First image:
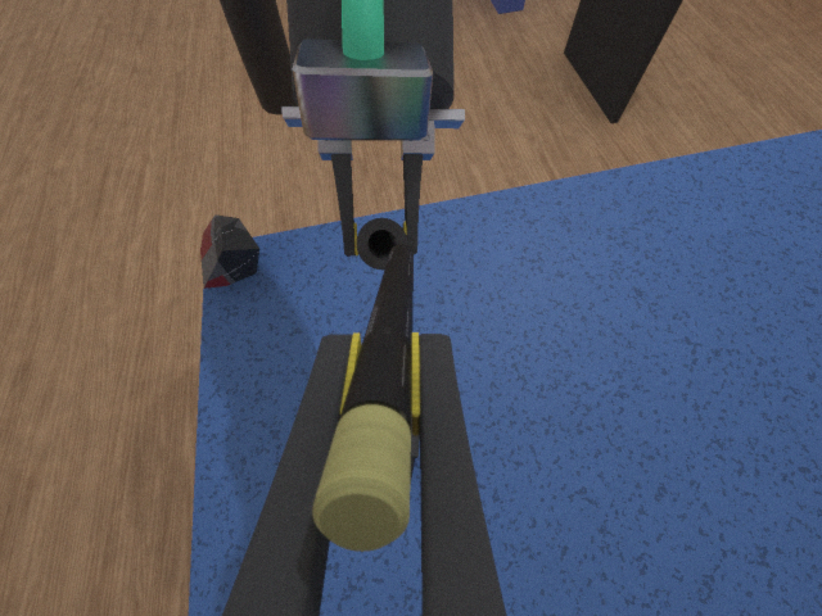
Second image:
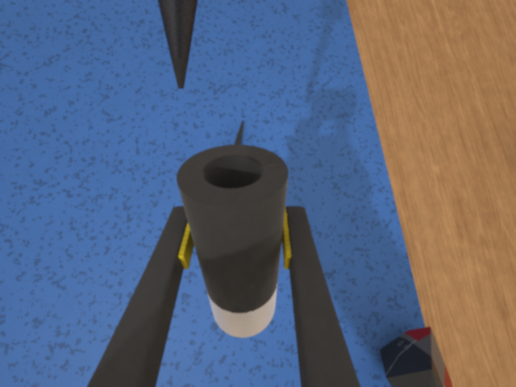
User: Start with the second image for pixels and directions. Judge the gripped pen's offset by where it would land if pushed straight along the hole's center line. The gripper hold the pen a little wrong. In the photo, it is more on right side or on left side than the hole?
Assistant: Left side

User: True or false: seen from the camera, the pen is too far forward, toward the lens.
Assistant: False

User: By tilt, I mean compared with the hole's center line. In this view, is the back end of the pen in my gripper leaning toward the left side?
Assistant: No

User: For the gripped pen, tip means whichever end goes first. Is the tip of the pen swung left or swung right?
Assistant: It's swung left.

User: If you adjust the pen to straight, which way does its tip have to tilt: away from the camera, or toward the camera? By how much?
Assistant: Away from the camera, 6 degrees

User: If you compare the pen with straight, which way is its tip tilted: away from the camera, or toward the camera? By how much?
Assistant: Toward the camera, 6 degrees
